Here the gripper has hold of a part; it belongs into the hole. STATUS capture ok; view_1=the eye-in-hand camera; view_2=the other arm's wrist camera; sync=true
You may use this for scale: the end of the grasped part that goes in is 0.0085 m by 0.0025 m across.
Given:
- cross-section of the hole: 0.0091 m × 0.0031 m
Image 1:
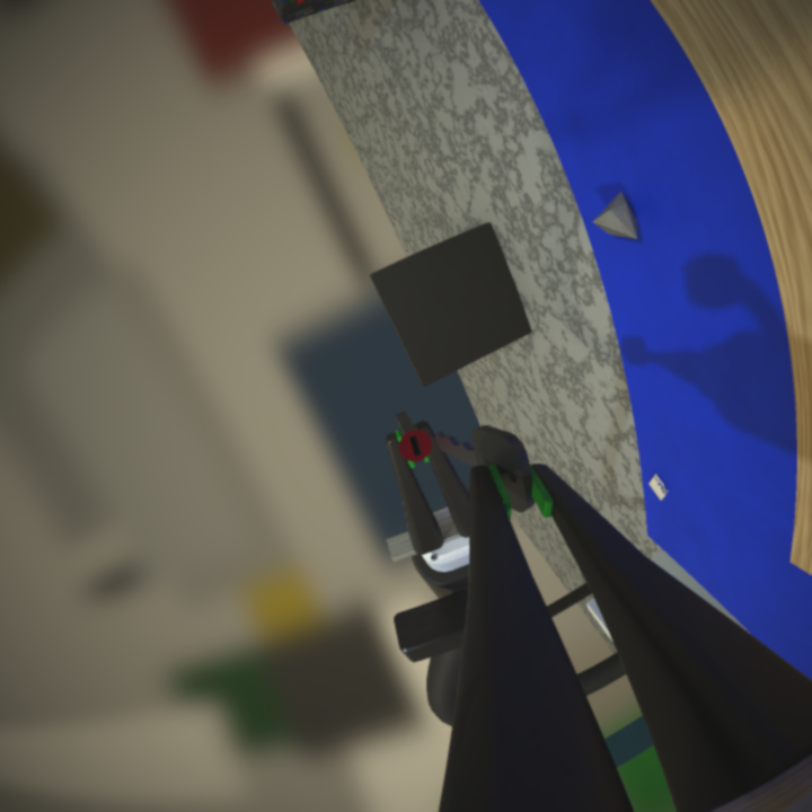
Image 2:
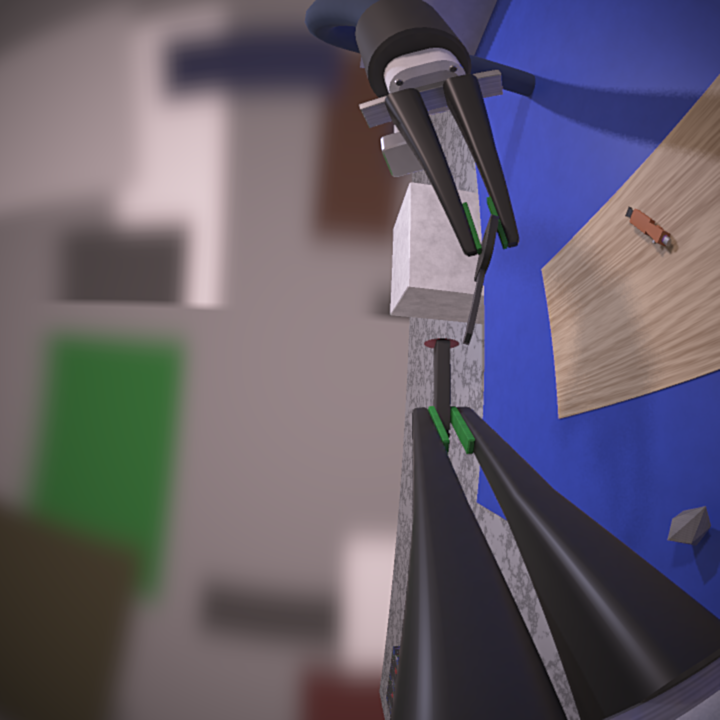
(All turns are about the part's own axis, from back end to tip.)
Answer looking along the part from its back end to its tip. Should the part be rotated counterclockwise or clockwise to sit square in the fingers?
Clockwise
